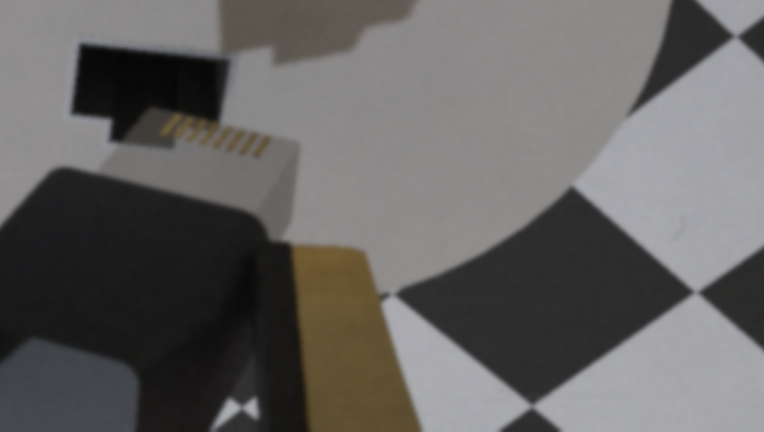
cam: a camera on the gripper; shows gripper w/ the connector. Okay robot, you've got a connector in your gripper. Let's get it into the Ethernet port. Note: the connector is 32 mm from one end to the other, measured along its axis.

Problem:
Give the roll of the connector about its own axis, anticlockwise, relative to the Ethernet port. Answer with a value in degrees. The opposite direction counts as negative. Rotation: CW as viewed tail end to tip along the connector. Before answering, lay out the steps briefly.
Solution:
Across its tip, its midline runs from x=148, y=145 to x=297, y=180
Matched to the Ethernet port, that would run from x=149, y=139 to x=296, y=186
So it's rolled about 5° anticlockwise
Answer: 5
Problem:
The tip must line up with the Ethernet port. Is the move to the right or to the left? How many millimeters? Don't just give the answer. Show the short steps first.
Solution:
Tip at x=221, y=162, Ethernet port at x=149, y=87
Gap along the axis ≈ 8.8 mm
Pushed straight in, it lands at x=219, y=95
Its miss has a component of 69.5 px to the right
Scale that way ≈ 12.77 px/mm
Offset = 69.5 / 12.77 = 5.4 mm
Answer: left, 5.4 mm
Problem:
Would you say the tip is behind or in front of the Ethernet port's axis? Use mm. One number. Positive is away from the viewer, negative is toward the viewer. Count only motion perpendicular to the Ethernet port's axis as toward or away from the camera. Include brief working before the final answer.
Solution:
Tip at x=221, y=162, Ethernet port at x=149, y=87
Gap along the axis ≈ 8.8 mm
Pushed straight in, it lands at x=219, y=95
Its miss has a component of 8.6 px away from the viewer
Scale that way ≈ 10.62 px/mm
Offset = 8.6 / 10.62 = 0.8 mm
Answer: 0.8
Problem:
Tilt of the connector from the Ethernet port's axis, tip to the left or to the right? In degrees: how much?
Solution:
right, 19 degrees
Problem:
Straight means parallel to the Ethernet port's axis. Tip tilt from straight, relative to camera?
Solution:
10° away from the camera.
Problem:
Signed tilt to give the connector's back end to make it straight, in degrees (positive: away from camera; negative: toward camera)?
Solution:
+10°
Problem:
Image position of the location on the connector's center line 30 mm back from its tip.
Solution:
x=65, y=379
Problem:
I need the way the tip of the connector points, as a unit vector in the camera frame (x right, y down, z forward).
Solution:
[0.36, -0.30, 0.88]
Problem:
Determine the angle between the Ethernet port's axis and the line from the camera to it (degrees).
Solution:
34 degrees
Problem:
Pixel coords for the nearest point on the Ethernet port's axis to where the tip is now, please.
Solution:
x=148, y=154
